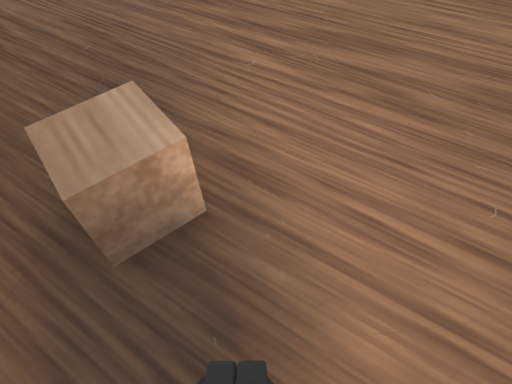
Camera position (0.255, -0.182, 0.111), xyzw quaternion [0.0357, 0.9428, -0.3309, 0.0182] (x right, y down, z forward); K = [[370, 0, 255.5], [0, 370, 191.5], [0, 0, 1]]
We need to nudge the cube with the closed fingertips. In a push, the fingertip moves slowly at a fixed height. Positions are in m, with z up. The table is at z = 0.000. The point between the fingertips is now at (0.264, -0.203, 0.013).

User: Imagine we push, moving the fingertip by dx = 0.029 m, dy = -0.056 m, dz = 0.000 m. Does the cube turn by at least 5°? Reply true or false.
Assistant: false
